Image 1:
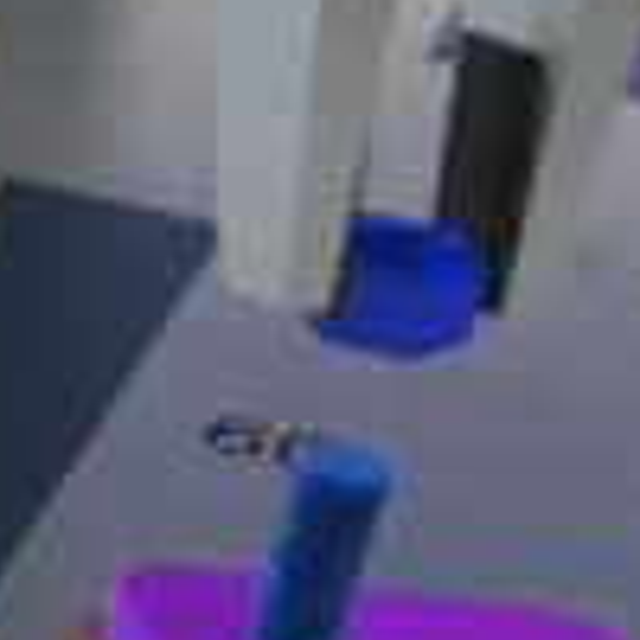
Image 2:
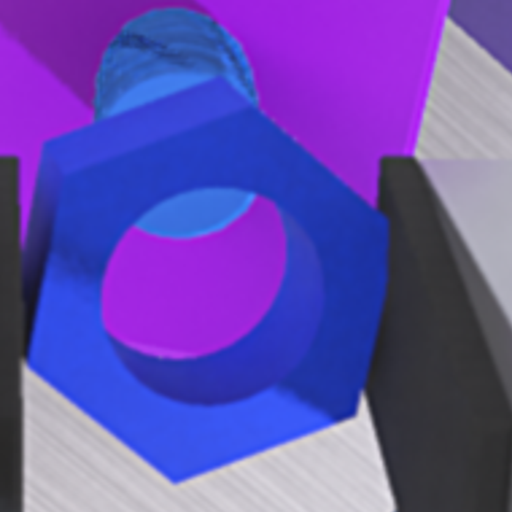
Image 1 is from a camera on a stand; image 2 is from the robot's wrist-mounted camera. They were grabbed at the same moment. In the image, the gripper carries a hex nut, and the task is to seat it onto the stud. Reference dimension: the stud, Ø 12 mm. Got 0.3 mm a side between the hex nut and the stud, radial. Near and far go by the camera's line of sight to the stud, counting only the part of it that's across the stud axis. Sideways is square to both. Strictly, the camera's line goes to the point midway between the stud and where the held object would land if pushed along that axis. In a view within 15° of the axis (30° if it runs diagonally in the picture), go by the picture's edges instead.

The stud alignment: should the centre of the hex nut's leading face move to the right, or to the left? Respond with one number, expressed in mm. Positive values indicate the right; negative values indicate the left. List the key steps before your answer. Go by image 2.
Leading end at (182, 256), stud at (179, 154)
Gap along the axis ≈ 18.1 mm
Pushed straight on, it lands at (177, 192)
Its miss has a component of 1.1 px to the left
Scale that way ≈ 15.11 px/mm
Offset = 1.1 / 15.11 = 0.1 mm
Final answer: 0.1

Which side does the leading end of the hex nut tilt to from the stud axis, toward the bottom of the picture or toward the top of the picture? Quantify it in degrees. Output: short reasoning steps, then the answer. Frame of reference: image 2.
Leading end at (182, 256)
10 mm back along its center line: (212, 297)
If it were straight, that would be at (185, 298)
The difference has a component of 0.8 px toward the top of the picture
At about 17.3 px/mm, that's 0.8 / 17.3 = 0.0 mm
Its tail end leans asin(0.0 / 10) = 0° that way
Final answer: 0°

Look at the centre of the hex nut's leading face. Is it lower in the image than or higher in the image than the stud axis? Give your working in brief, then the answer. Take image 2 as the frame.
Leading end at (182, 256), stud at (179, 154)
Gap along the axis ≈ 18.1 mm
Pushed straight on, it lands at (177, 192)
Its miss has a component of 37.4 px toward the bottom of the picture
Scale that way ≈ 14.79 px/mm
Offset = 37.4 / 14.79 = 2.5 mm
Final answer: Lower

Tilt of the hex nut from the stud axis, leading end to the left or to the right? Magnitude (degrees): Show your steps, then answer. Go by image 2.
Leading end at (182, 256)
10 mm back along its center line: (212, 297)
If it were straight, that would be at (185, 298)
The difference has a component of 27.6 px to the right
At about 17.92 px/mm, that's 27.6 / 17.92 = 1.5 mm
Its tail end leans asin(1.5 / 10) = 9° that way, so its leading end points to the left
Final answer: 9° left
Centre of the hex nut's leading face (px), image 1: (381, 322)
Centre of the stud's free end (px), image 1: (348, 460)
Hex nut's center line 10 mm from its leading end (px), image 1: (394, 250)
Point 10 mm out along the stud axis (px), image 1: (372, 389)
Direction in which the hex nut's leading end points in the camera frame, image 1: [-0.04, 0.89, 0.45]
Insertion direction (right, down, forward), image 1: [-0.19, 0.90, 0.40]
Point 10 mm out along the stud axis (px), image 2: (181, 186)
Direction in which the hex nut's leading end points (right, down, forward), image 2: [-0.11, -0.26, 0.96]
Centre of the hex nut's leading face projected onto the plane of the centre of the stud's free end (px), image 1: (339, 450)

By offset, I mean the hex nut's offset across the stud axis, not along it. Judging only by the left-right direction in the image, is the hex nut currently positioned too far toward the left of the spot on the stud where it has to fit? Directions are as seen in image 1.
Yes

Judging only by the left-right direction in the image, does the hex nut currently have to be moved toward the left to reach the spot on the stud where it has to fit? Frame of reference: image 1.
No
